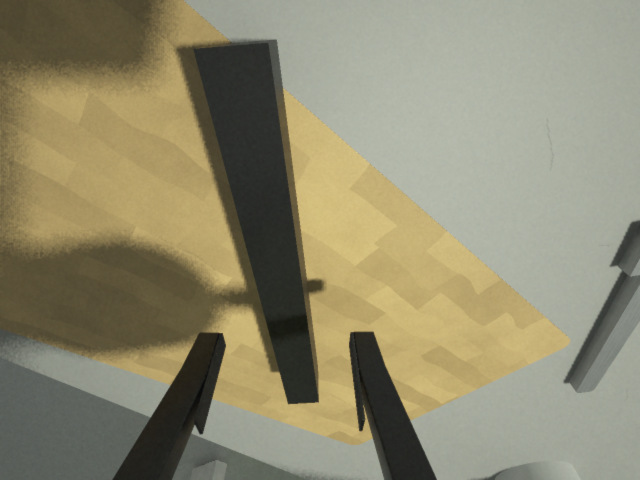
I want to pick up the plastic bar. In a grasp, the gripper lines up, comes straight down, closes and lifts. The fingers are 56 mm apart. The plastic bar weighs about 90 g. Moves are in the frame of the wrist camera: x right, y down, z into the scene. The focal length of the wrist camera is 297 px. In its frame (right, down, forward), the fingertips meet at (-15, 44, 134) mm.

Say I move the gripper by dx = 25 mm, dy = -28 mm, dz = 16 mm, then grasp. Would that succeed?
No
